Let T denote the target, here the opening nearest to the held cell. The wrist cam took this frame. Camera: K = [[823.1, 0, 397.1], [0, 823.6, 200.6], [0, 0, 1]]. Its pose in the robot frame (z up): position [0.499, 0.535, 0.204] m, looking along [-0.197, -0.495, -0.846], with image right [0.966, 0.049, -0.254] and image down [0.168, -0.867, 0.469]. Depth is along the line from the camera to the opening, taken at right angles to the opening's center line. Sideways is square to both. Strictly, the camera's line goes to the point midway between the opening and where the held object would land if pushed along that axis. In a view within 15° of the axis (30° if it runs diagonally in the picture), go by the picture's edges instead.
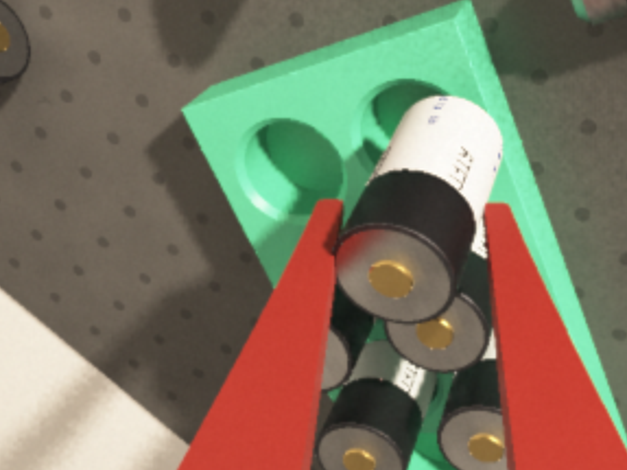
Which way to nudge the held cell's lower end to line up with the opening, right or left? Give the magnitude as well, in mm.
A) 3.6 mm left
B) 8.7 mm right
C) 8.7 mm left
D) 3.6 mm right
C

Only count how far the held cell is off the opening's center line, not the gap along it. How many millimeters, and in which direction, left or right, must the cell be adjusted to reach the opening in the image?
8.7 mm, left

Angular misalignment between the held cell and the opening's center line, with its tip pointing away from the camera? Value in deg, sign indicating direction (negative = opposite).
-7.8

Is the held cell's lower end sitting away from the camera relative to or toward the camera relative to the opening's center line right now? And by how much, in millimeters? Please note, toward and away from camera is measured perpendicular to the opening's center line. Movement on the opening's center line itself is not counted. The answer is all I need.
toward, 7.8 mm

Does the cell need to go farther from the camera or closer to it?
Farther from the camera, by 7.8 mm.

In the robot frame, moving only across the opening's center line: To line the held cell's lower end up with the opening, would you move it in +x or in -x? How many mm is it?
-x, 11.0 mm

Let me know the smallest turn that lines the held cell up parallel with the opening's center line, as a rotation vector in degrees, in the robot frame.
[-8, 1, 0]

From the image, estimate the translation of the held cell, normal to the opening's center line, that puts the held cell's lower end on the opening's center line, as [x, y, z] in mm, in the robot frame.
[-11.0, -4.0, 0.0]
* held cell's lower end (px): (450, 142)
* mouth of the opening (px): (411, 139)
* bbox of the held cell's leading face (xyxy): [398, 95, 502, 186]
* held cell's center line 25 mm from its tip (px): (424, 202)
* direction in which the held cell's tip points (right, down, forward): [0.28, -0.58, 0.76]
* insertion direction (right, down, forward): [0.25, -0.47, 0.85]
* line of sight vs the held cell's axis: 34.9°
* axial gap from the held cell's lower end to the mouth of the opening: 6.6 mm
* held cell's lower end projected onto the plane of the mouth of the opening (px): (455, 131)
